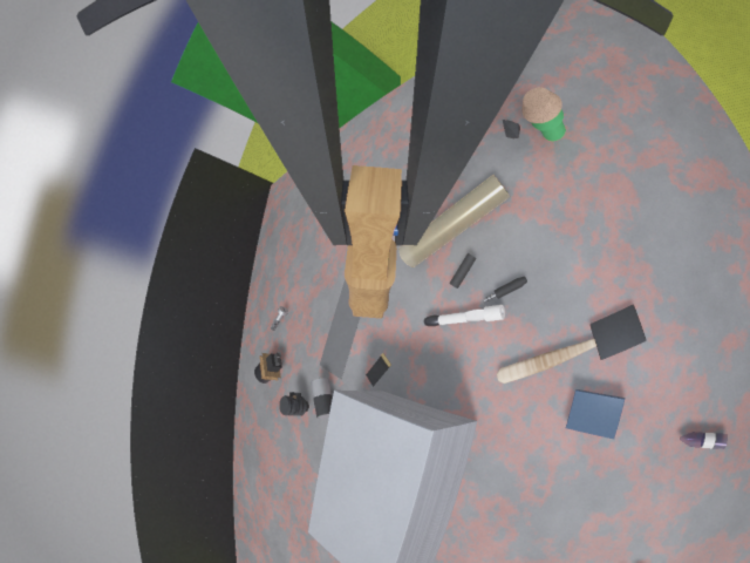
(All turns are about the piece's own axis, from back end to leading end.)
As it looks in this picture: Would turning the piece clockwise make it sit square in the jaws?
No
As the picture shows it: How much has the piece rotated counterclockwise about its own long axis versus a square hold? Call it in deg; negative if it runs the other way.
-5
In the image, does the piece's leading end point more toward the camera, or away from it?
Away
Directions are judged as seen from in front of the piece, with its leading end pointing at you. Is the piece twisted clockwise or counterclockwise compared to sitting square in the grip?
Counterclockwise
